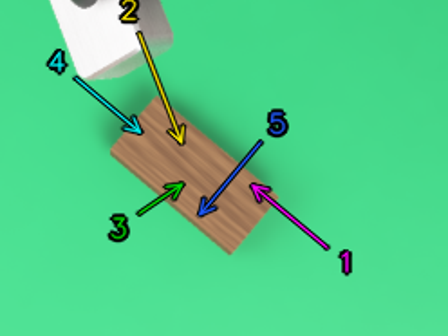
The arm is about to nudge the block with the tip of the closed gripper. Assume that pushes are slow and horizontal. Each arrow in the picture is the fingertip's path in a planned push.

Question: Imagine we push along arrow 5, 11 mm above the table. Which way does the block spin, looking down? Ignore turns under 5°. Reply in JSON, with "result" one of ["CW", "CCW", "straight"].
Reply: {"result": "CW"}
